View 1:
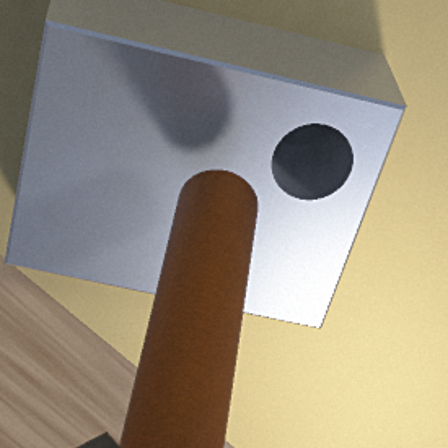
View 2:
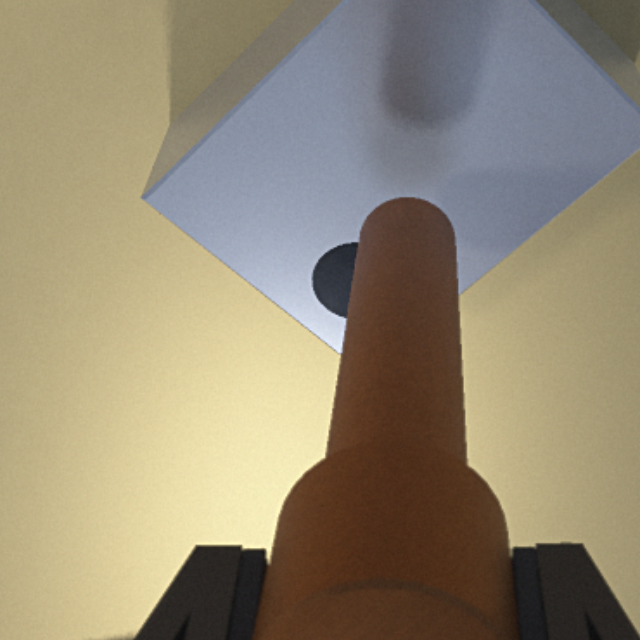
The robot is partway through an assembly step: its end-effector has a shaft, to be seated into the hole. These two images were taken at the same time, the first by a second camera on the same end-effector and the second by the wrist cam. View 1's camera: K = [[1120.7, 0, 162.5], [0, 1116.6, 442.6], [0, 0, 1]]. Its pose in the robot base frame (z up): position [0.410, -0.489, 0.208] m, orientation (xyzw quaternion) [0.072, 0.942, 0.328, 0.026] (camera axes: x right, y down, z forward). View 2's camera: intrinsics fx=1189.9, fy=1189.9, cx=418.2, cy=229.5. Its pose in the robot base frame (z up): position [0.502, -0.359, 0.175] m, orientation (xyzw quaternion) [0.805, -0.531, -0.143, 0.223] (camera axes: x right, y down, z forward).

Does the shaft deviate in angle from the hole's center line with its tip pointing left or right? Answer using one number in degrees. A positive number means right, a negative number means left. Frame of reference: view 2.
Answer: 1
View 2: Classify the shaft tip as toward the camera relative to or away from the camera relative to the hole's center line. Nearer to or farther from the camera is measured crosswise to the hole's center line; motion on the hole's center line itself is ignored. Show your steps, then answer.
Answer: View 2: tip at [407, 242], hole at [358, 281]
View 1: tip at [218, 205], hole at [312, 162]
Let g be the gap along the axis, d the offset away from view 2's camera, and s the offset to the right in view 2
s ≈ 7.7 mm
In view 2 it looks -6.4 mm out along the axis: 0.55 g + 0.84 d - 0.03 s = -6.4
In view 1 it looks -18.3 mm across the axis (right is positive): 0.98 d - 0.21 s = -18.3
Solving: g = 14.8 mm, d = -17.0 mm
Answer: toward
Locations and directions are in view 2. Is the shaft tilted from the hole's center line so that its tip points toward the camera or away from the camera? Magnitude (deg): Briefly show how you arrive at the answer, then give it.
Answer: If it were straight, the shaft would be seen about 31° from end-on
It's seen about 22° from end-on
Its rear end leans 31 - 22 = 9° toward the camera, so its tip points away from the camera
Answer: away, 9 degrees
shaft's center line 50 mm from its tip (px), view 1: [183, 383]
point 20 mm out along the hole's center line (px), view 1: [323, 210]
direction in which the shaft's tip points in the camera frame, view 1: [0.14, -0.69, 0.71]
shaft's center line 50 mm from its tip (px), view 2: [399, 404]
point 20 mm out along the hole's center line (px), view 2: [353, 352]
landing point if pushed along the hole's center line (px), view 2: [407, 195]
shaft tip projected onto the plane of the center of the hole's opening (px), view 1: [215, 170]
